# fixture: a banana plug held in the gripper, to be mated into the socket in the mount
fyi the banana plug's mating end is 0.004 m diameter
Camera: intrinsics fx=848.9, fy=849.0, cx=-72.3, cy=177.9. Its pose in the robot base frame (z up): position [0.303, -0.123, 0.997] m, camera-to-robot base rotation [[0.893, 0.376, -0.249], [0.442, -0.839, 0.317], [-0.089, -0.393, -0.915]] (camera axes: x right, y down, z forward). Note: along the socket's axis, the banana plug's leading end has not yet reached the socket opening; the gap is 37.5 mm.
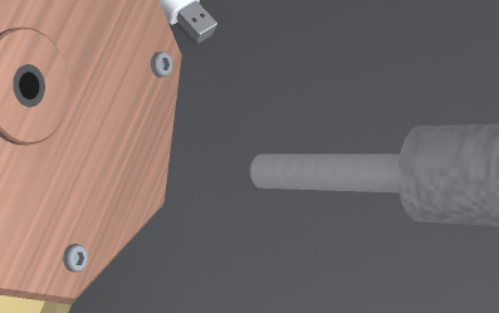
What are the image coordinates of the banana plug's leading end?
[256, 170]

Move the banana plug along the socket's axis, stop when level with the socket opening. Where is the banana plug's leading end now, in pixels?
[37, 172]

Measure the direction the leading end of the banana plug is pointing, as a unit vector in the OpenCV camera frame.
[-0.61, -0.02, 0.79]

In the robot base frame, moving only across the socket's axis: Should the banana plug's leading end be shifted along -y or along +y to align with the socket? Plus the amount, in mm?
10 mm +y

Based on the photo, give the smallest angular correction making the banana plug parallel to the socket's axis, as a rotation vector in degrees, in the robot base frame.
[0, -2, 0]

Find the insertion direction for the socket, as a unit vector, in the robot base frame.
[-0.72, 0.00, -0.69]

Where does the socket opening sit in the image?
[29, 85]

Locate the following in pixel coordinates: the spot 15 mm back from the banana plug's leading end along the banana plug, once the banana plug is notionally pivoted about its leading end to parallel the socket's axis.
[386, 169]

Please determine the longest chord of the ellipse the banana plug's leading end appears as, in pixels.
24

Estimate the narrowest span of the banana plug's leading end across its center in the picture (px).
13

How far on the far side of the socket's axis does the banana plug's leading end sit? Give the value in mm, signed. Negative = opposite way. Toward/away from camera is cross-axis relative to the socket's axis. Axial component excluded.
+1

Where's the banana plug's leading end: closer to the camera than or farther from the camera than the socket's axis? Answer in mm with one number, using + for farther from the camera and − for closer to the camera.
+1

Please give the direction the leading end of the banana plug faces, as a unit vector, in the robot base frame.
[-0.75, 0.00, -0.66]

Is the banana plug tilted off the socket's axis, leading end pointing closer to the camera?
Yes

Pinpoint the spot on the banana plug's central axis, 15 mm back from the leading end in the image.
[388, 173]
